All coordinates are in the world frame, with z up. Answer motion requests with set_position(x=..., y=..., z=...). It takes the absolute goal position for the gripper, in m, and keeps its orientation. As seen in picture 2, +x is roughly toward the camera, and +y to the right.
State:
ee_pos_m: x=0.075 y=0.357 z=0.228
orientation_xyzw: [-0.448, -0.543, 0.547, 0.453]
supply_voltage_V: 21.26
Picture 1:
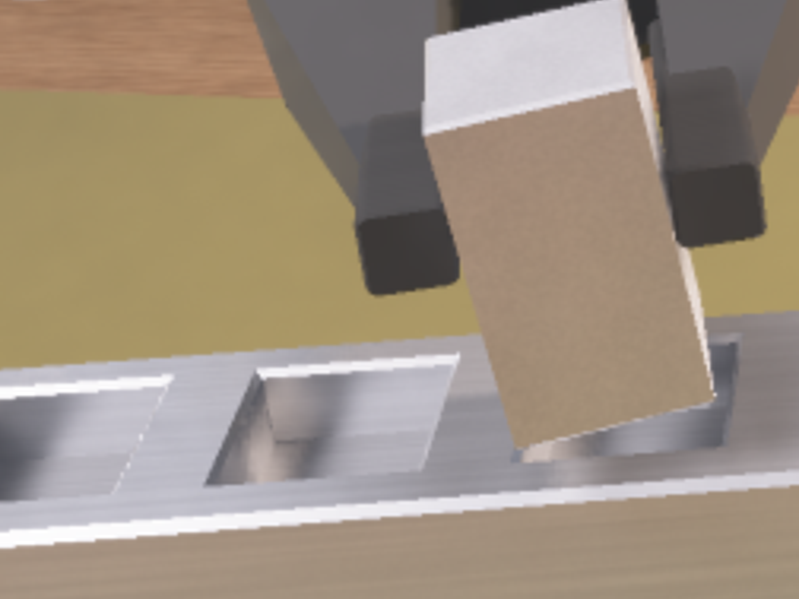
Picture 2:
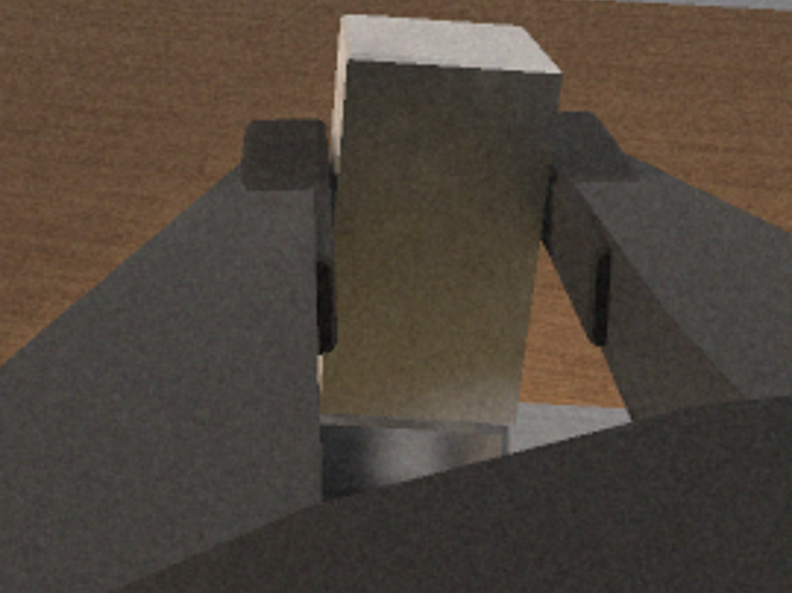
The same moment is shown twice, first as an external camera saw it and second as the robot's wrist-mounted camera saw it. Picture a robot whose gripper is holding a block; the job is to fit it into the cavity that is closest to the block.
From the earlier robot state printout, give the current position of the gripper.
x=0.075 y=0.357 z=0.228
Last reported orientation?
[-0.448, -0.543, 0.547, 0.453]
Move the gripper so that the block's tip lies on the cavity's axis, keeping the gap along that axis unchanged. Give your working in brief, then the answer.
Now at x=0.075 y=0.357 z=0.228
Move by x=0.009 y=0.000 z=0.000
x: 0.075 + 0.009 = 0.084
y: 0.357 + 0.000 = 0.357
z: 0.228 + 0.000 = 0.228
=> set_position(x=0.084, y=0.357, z=0.228)
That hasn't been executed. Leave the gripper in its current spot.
set_position(x=0.075, y=0.357, z=0.228)
